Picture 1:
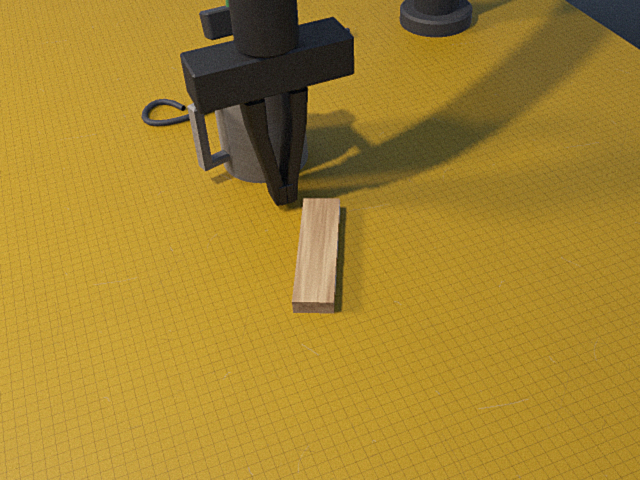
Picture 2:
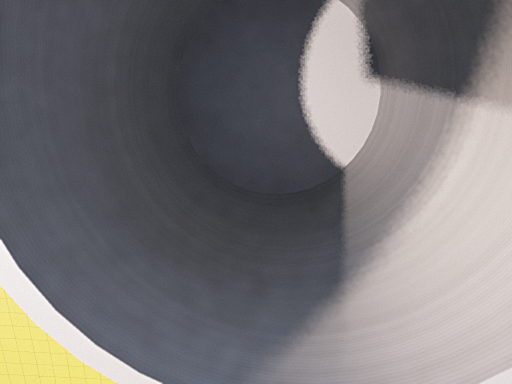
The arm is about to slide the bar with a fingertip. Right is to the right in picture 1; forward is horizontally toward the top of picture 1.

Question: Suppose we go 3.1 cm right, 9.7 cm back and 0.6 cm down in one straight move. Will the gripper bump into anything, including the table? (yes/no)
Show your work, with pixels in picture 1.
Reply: Path of the gripper's tip: (282, 195) to (316, 274)
Height above the table: 0.6 cm to 0.0 cm
After 1.8 cm, a finger hits the bar at (303, 204).
Answer: yes
